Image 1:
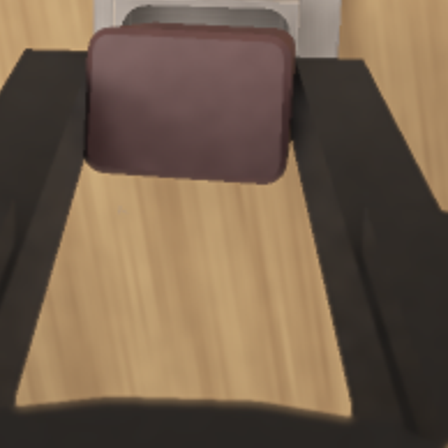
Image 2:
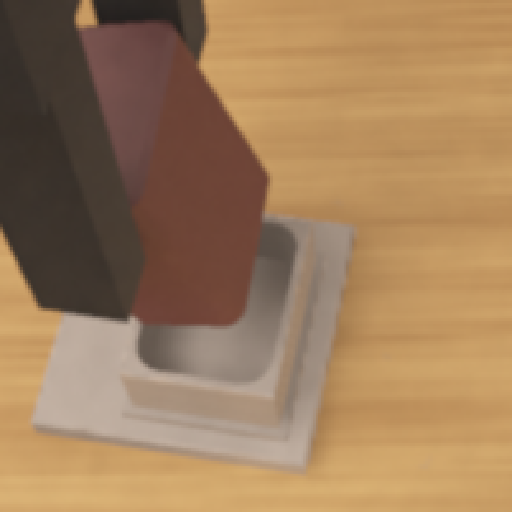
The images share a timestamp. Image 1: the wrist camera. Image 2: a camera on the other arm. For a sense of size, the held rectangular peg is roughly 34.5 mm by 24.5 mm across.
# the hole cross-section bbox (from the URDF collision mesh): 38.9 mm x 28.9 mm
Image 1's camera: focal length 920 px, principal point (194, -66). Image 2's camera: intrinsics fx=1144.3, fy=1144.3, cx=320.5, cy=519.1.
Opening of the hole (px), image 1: (204, 67)
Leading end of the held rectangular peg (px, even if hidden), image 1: (213, 82)
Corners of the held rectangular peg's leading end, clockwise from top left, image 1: (143, 27), (290, 34), (286, 138), (138, 129)
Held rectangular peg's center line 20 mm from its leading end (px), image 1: (203, 90)
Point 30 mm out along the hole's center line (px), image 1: (204, 115)
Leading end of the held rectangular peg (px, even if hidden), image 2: (203, 247)
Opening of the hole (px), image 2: (217, 295)
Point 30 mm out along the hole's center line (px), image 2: (198, 210)
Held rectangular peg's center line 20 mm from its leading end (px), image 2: (160, 196)
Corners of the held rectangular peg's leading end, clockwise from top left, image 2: (169, 175), (268, 174), (240, 324), (138, 321)
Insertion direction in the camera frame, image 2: [0.04, 0.34, 0.94]
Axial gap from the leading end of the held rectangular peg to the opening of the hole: 14.5 mm
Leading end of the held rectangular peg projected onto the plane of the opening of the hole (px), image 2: (212, 286)
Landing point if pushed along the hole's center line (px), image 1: (213, 61)

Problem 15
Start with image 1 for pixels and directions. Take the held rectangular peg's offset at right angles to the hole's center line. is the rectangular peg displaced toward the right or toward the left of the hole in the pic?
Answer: toward the right

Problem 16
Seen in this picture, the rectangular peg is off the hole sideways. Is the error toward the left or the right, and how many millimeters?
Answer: Toward the right, 2.0 mm

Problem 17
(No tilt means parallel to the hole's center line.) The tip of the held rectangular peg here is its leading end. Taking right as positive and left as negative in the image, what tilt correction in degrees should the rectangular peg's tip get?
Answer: -6°

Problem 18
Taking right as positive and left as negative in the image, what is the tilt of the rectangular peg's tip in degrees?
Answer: 6°

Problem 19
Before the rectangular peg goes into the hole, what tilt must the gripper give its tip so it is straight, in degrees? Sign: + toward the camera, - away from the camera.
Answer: +15°

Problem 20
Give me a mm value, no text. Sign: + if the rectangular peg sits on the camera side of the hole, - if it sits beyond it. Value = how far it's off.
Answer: 1.5
